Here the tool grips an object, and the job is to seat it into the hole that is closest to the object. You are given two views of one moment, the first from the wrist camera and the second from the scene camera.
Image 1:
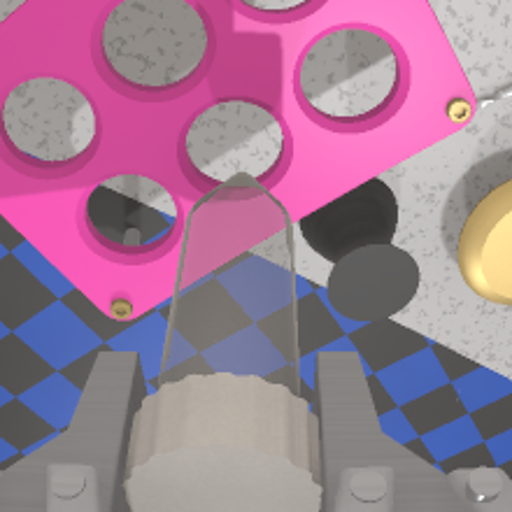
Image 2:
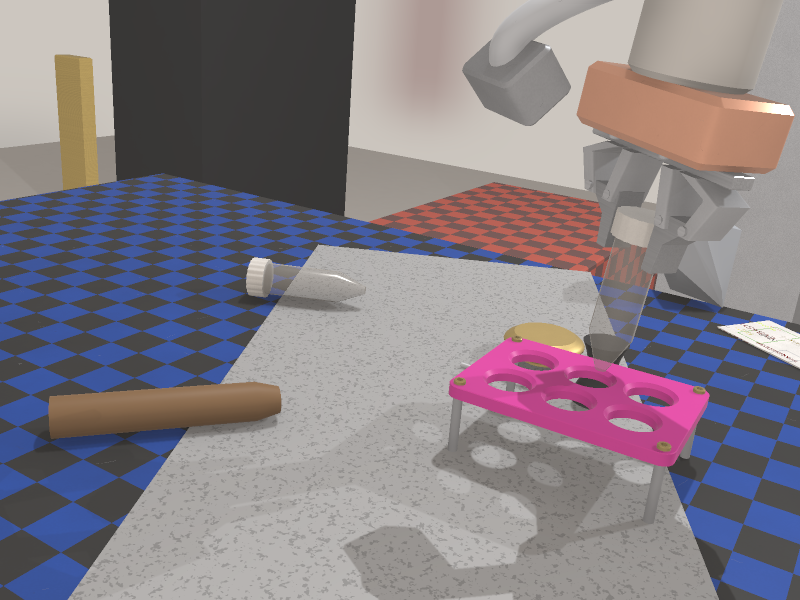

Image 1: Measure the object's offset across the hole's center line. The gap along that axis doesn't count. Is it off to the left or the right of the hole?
right
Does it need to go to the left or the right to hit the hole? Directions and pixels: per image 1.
left
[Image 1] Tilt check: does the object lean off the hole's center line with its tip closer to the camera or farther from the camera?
closer
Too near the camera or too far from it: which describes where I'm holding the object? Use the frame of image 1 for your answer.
Too far from it.
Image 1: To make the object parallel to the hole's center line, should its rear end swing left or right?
right
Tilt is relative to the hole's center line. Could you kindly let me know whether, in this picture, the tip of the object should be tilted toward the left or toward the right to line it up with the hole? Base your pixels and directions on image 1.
The tip should be tilted toward the left.
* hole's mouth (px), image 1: (235, 150)
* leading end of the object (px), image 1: (242, 182)
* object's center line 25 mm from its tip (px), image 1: (238, 245)
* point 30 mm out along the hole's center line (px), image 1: (241, 213)
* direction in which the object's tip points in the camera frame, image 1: [0.00, -0.72, 0.69]
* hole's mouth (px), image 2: (590, 376)
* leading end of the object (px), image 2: (600, 369)
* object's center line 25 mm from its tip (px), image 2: (613, 326)
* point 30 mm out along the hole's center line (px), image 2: (599, 322)
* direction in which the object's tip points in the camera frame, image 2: [-0.17, 0.91, 0.39]
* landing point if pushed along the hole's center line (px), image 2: (599, 373)
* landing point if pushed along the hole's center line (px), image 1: (241, 177)
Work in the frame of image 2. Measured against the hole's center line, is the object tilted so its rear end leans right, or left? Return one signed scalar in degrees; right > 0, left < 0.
+6
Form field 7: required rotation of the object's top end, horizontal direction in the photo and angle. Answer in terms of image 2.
Left, 6°
